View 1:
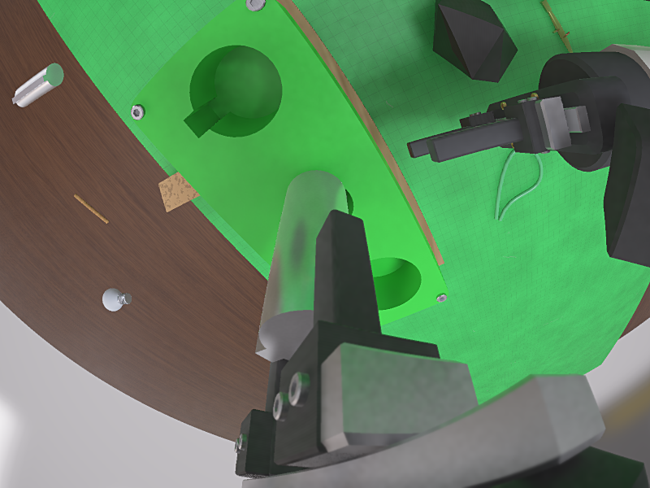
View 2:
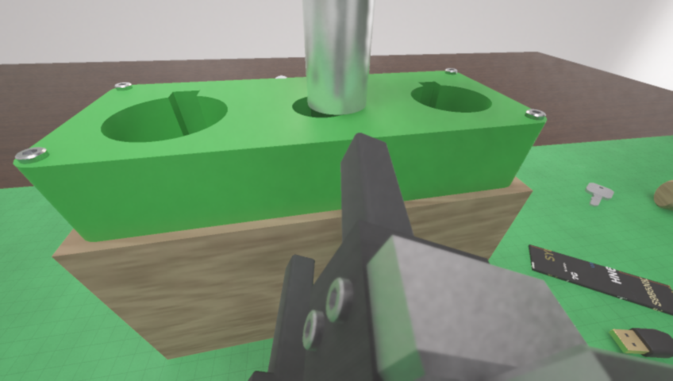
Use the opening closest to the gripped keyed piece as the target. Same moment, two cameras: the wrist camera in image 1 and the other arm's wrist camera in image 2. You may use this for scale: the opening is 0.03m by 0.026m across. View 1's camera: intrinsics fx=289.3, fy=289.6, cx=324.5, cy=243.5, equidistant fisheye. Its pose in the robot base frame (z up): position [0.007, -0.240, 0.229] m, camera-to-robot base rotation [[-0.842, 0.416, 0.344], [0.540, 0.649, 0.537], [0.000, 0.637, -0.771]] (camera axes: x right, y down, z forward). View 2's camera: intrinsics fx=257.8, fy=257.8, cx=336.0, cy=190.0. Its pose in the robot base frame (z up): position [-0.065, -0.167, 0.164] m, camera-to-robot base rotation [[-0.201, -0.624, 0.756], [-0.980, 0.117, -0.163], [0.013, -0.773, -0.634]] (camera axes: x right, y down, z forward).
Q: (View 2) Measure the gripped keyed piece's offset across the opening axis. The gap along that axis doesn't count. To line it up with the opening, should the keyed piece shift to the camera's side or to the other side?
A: the camera's side

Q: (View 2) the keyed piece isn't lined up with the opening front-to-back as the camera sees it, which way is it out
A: back, away from the camera

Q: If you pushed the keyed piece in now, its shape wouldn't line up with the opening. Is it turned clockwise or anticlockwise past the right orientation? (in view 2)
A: It's turned anticlockwise past it.

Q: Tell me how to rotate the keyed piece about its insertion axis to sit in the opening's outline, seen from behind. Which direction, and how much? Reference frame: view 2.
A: Clockwise, 5 degrees

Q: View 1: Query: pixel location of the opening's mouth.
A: (323, 207)

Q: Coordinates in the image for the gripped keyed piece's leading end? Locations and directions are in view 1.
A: (316, 197)

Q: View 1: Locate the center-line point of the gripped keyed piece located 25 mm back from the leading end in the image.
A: (314, 233)

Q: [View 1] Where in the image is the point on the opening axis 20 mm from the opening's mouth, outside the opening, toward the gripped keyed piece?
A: (323, 235)

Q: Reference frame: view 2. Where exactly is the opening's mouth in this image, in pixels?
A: (322, 105)

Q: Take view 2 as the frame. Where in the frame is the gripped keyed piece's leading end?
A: (337, 102)

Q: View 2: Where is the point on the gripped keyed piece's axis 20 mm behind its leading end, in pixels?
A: (337, 51)

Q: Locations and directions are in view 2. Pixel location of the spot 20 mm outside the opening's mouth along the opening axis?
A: (320, 54)

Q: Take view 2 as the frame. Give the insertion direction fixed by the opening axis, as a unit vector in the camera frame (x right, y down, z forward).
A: [-0.01, 0.77, 0.63]

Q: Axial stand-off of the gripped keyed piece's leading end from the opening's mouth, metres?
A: 0.001 m

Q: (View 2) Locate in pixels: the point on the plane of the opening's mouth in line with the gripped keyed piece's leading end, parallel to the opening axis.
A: (337, 104)

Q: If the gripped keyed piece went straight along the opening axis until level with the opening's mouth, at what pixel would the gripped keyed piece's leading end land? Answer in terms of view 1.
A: (316, 196)
